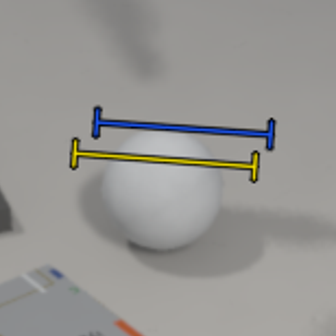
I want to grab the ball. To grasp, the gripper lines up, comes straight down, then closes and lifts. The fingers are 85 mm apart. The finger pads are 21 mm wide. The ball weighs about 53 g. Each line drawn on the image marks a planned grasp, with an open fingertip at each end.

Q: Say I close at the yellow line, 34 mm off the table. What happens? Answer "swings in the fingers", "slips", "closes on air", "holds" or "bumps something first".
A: holds
